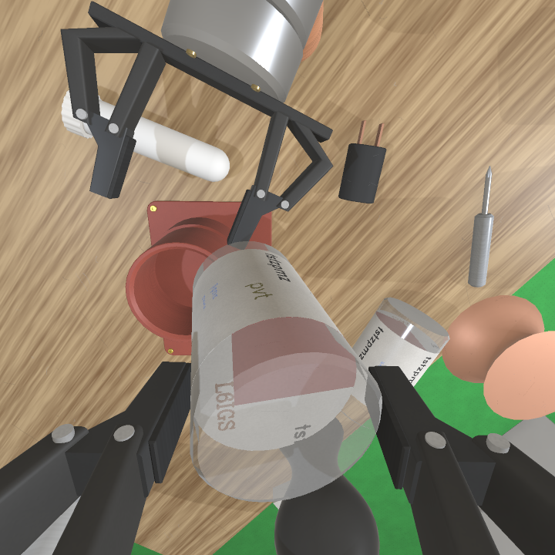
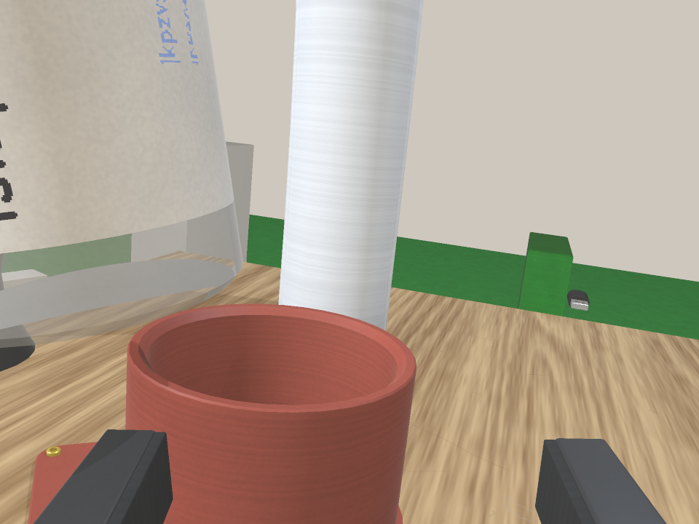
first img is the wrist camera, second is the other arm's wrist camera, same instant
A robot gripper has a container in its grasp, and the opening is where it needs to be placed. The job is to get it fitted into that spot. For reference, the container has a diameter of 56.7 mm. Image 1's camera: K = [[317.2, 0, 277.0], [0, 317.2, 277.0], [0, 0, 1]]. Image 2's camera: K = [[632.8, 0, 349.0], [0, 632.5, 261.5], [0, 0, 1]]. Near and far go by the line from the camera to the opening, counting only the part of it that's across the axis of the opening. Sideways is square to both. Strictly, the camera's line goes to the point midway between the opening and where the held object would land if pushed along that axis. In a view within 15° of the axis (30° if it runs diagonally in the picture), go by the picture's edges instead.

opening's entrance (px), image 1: (181, 295)
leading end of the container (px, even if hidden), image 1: (245, 289)
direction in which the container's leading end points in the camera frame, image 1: [-0.23, -0.40, 0.89]
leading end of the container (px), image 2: (94, 294)
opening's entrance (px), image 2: (276, 345)
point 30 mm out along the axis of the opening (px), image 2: (286, 220)
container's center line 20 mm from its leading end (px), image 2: (72, 189)
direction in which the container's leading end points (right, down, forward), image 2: [0.10, 0.97, 0.24]
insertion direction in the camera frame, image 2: [-0.10, 0.97, 0.22]
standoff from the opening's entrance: 17 mm
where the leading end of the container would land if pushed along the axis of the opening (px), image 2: (93, 376)
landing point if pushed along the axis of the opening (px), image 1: (247, 278)

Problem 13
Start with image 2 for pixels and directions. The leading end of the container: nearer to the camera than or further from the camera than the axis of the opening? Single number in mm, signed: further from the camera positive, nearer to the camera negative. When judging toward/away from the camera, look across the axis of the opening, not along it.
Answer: -18

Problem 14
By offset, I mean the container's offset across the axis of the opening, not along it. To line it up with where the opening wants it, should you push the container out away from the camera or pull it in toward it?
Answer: Push out

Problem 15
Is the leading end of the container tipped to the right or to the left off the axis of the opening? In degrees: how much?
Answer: 12 deg right

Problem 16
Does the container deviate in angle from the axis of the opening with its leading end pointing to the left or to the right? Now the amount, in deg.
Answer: 12 deg right

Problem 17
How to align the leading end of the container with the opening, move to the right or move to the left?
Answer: right

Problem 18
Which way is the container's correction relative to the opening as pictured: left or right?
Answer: Right
